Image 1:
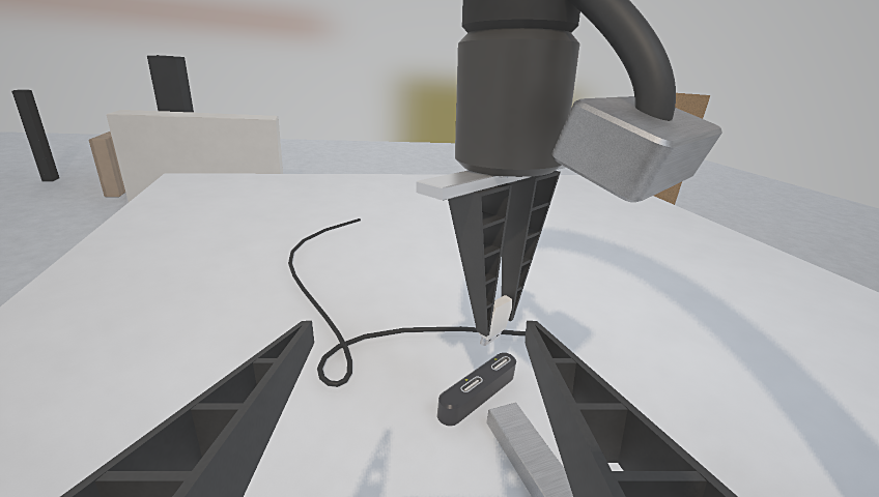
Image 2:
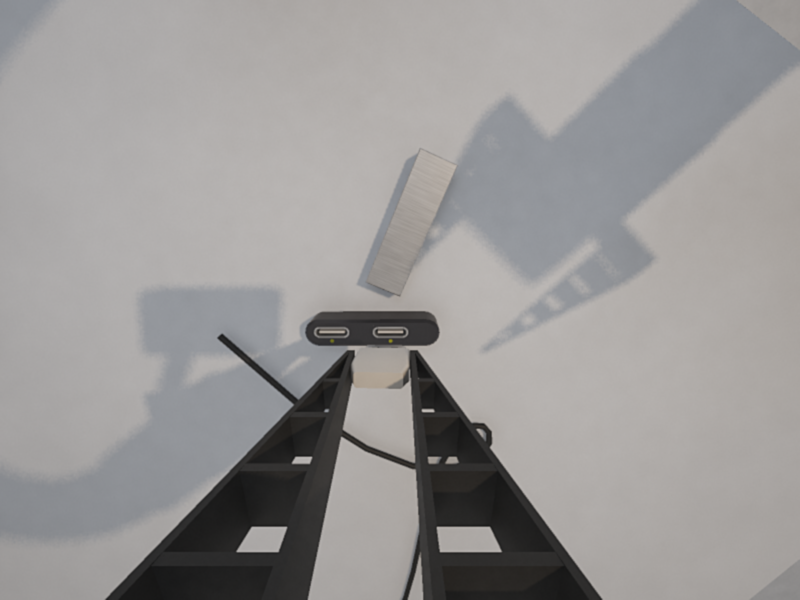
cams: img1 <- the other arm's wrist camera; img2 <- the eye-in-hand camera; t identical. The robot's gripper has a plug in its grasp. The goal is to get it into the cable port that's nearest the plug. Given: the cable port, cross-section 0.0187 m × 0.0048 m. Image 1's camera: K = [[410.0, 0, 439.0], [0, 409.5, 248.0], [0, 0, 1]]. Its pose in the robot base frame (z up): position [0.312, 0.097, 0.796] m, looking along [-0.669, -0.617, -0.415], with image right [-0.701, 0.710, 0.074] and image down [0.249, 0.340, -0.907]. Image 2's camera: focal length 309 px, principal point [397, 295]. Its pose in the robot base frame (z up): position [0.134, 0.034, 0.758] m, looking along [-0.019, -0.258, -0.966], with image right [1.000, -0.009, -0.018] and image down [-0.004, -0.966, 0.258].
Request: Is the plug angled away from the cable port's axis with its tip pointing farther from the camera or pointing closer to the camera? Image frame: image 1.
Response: farther
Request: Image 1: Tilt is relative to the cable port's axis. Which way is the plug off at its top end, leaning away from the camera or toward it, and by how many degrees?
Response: Toward the camera, 2°
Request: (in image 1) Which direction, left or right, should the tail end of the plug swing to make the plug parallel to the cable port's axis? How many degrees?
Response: left, 5 deg
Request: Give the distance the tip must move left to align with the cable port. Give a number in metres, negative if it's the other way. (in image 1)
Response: +0.0078
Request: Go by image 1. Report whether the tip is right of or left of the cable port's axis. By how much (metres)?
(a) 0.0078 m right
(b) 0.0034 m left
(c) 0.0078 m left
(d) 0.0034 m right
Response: a
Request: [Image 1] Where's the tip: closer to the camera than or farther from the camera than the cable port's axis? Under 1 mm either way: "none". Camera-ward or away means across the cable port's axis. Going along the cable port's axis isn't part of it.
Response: closer
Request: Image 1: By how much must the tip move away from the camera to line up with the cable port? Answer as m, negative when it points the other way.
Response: +0.0050
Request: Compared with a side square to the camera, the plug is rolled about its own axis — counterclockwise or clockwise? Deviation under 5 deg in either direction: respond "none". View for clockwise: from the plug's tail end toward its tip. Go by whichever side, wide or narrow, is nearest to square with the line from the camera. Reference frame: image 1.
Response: clockwise
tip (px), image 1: [490, 339]
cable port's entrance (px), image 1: [471, 384]
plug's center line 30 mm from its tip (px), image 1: [500, 301]
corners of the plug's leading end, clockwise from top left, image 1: [478, 343], [496, 332], [501, 336], [483, 347]
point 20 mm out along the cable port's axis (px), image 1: [474, 361]
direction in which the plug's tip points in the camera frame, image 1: [-0.16, 0.88, 0.46]
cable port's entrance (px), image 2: [390, 332]
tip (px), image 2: [385, 350]
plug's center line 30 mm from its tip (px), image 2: [378, 379]
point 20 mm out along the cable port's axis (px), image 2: [388, 346]
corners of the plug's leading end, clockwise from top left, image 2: [364, 344], [406, 345], [406, 355], [365, 354]
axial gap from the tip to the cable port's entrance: 0.0438 m
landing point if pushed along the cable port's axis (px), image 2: [389, 317]
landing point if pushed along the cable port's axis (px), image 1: [482, 391]
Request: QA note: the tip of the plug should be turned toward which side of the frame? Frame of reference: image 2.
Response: Left
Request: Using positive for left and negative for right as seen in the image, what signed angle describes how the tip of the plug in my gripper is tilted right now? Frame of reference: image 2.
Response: -2°
